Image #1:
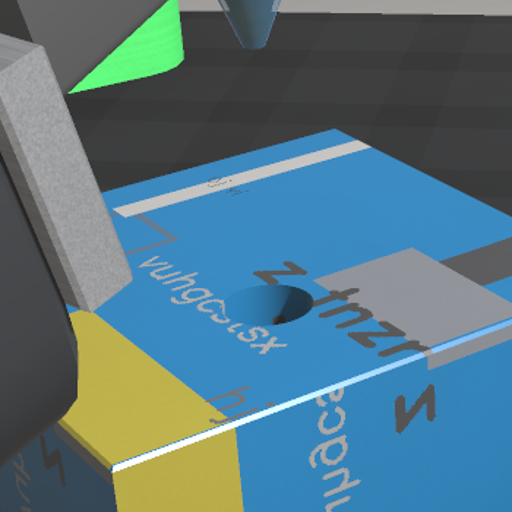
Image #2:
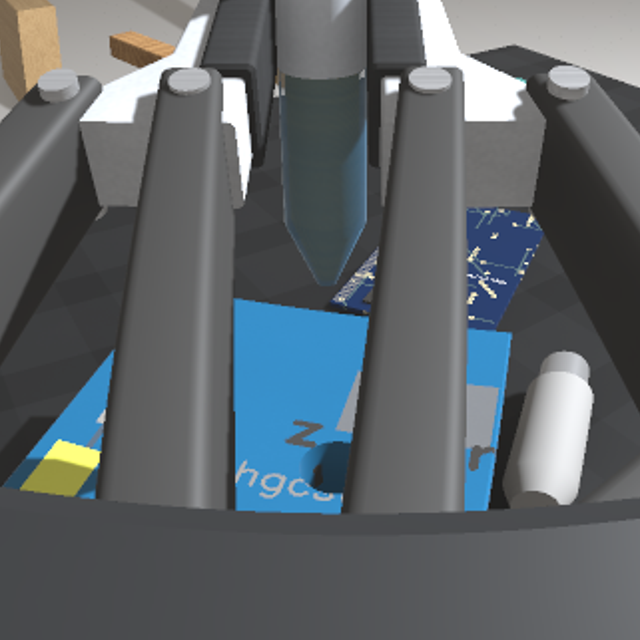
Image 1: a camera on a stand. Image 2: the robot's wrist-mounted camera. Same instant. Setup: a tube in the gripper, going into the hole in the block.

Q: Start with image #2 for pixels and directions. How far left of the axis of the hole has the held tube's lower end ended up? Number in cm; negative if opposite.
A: 0.1
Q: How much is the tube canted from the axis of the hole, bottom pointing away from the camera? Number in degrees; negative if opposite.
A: 0.0
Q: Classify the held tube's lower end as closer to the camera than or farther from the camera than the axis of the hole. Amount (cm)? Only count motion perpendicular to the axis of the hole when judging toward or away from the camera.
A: 0.3 cm farther
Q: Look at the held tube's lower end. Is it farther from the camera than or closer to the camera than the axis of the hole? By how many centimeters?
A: 0.3 cm farther
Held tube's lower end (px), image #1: (253, 45)
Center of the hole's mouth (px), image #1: (267, 304)
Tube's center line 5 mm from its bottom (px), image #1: (251, 11)
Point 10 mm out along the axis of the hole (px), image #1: (262, 245)
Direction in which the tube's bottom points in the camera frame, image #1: [0.02, 0.88, 0.47]
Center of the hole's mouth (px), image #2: (337, 467)
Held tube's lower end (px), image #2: (326, 281)
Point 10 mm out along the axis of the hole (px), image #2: (337, 428)
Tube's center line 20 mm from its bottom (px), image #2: (324, 169)
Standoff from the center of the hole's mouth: 4.0 cm
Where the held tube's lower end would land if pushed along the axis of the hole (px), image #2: (330, 456)
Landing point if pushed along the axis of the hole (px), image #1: (274, 295)
